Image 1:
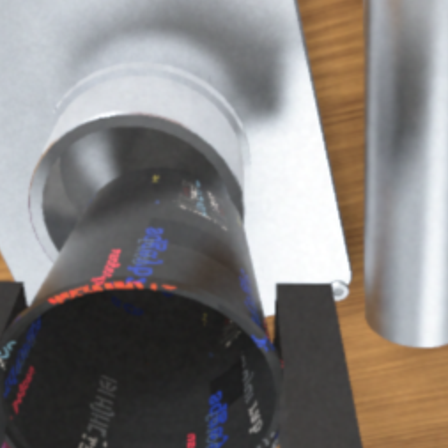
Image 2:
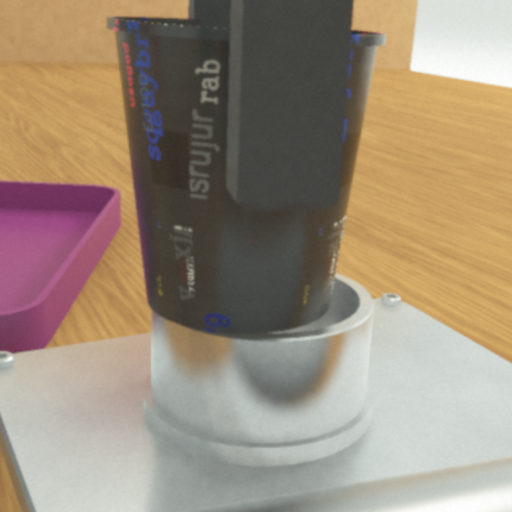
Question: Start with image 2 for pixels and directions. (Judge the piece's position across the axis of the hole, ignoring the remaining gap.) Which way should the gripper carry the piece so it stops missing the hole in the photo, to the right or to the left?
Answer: It should carry it to the right.
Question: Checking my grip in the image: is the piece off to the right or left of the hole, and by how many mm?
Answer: Left, 6 mm
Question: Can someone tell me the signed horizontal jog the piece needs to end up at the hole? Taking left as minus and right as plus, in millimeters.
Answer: +6 mm
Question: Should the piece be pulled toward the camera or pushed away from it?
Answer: pushed
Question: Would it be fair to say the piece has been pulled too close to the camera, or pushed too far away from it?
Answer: pulled
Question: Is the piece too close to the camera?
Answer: Yes.
